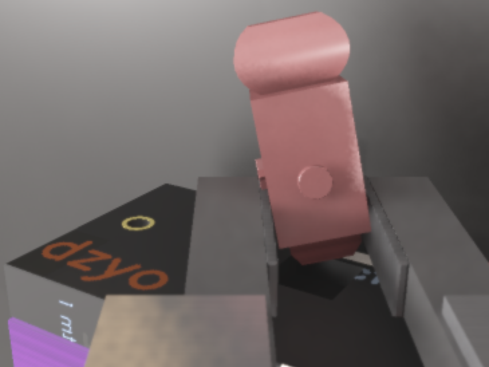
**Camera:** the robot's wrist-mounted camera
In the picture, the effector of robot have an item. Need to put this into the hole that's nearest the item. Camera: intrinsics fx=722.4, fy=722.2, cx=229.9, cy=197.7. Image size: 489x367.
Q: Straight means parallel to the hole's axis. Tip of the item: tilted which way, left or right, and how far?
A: 12° to the right
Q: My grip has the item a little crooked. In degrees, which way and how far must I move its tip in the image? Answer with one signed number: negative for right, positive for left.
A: 12°
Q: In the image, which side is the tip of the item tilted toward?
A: Right
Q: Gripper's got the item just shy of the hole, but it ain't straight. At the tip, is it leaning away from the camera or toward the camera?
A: Toward
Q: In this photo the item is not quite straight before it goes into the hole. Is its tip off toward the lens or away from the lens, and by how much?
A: Toward the lens, 6°
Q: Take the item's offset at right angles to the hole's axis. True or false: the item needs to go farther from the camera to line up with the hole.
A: False
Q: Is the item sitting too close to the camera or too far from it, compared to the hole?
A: Too far
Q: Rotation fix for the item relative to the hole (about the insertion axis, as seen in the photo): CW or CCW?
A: CW
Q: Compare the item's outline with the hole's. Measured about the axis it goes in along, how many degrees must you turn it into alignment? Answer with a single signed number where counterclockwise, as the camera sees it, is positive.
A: -33 degrees
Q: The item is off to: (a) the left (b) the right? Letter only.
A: b
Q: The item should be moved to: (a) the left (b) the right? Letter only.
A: a
